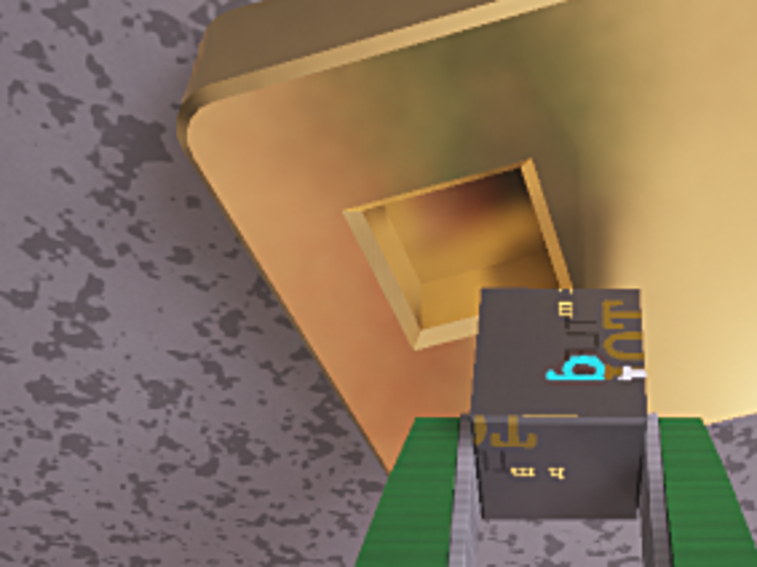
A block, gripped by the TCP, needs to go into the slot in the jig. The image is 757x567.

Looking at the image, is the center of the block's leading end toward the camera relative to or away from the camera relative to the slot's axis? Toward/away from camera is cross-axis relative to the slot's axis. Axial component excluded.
away
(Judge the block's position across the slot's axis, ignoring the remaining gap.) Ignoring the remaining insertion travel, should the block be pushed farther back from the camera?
No.
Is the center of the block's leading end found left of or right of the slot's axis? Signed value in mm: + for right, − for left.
12.8
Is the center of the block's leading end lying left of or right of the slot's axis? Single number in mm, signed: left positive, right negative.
-12.8
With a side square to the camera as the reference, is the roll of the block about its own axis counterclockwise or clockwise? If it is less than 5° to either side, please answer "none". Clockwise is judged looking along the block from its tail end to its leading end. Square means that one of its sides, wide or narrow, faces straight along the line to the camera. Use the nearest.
none
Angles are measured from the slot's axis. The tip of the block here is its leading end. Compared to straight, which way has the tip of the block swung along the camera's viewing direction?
Toward the camera
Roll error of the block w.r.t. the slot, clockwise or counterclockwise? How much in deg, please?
clockwise, 14.3°
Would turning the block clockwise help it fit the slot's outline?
No.
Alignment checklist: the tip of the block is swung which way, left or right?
right
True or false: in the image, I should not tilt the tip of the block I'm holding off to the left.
False
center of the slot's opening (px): (468, 262)
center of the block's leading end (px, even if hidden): (560, 342)
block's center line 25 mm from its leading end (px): (559, 470)
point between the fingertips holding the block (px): (559, 442)
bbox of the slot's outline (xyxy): [361, 174, 563, 338]
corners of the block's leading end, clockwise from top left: (485, 288), (635, 289), (627, 390), (494, 389)
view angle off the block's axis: 44.6°
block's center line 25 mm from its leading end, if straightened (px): (578, 463)
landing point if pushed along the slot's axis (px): (555, 309)
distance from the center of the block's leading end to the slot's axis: 16.6 mm
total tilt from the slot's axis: 6.8°
